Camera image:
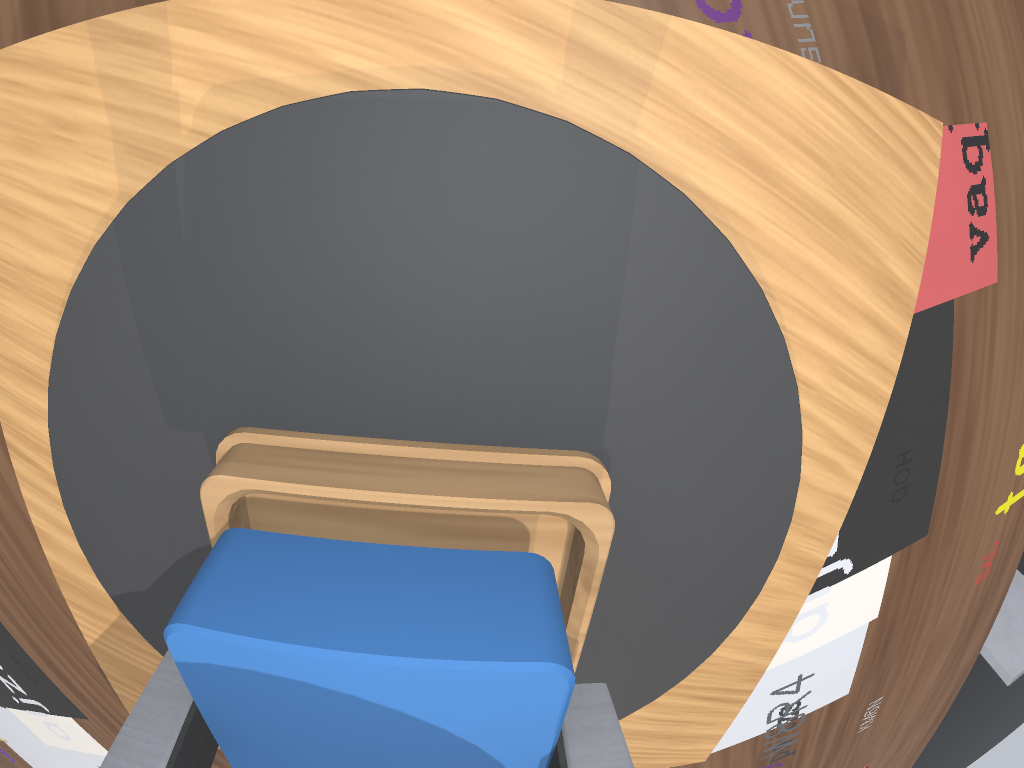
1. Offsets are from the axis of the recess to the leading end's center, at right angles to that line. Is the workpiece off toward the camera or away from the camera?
away from the camera
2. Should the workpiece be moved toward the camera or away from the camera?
toward the camera
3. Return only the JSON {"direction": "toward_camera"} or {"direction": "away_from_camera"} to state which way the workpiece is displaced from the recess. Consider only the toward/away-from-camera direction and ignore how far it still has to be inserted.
{"direction": "away_from_camera"}
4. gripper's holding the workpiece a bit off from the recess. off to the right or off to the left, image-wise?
to the left
